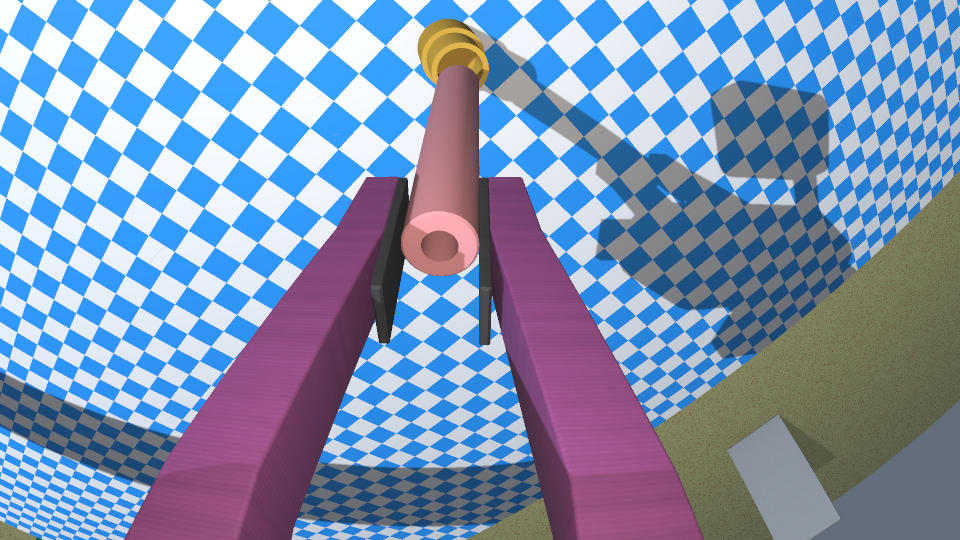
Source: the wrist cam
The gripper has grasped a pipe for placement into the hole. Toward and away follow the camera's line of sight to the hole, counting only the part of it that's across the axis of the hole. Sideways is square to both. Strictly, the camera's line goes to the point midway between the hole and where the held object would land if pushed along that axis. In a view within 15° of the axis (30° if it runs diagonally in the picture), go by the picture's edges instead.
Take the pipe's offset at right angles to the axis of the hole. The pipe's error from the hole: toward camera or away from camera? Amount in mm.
Away from camera, 1 mm.
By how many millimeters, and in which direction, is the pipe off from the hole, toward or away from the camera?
1 mm away from the camera
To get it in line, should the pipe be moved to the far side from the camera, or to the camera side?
To the camera side, 1 mm.
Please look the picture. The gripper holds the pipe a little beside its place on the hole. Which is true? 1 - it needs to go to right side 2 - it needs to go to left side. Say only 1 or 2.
1
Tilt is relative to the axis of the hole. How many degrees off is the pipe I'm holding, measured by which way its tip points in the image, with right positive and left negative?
9°
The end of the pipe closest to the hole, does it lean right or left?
It leans right.
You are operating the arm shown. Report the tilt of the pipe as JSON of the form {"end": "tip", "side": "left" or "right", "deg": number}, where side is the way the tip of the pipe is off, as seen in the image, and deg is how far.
{"end": "tip", "side": "right", "deg": 9}
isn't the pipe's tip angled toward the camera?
no
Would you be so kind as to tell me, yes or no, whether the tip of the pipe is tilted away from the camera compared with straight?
Yes
